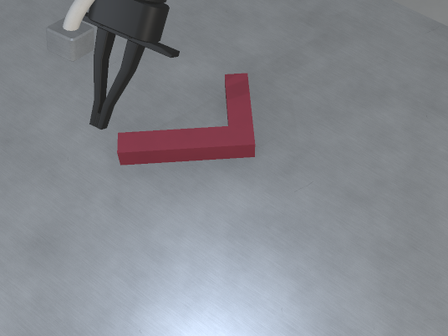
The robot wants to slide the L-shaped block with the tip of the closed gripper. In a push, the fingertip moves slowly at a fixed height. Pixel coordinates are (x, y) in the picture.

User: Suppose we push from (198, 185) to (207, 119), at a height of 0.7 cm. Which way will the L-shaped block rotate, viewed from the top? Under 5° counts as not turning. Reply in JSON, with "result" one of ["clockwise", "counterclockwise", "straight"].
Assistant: {"result": "straight"}
